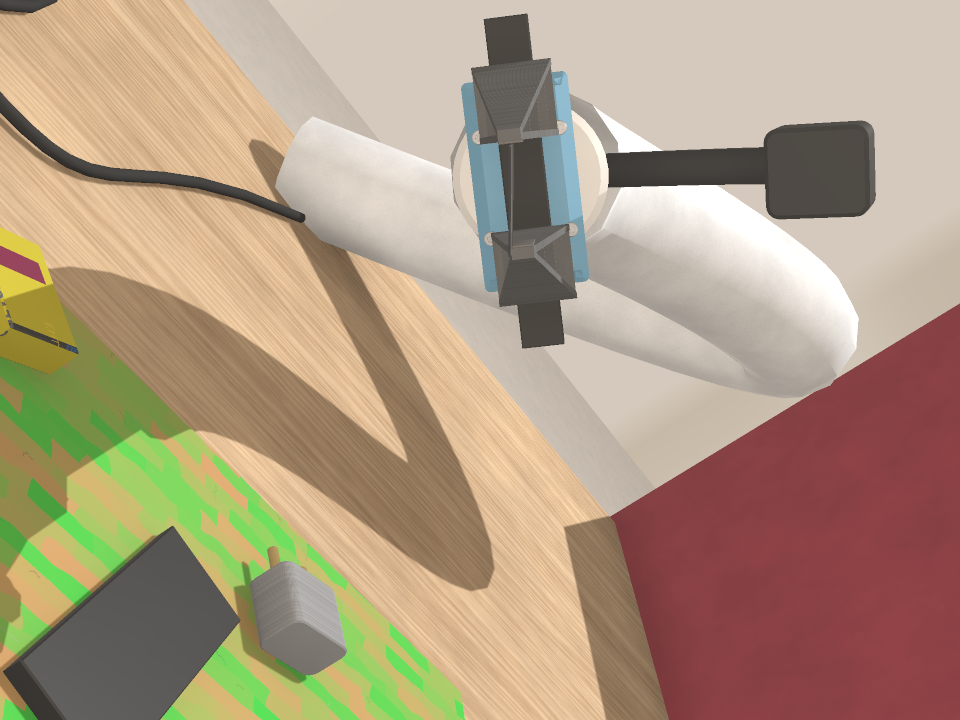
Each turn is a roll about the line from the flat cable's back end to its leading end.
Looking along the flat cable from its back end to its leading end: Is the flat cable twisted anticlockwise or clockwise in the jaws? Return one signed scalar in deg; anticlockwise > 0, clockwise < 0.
7

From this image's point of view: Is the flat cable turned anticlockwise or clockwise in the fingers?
clockwise

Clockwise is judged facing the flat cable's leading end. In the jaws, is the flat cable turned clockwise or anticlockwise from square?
clockwise
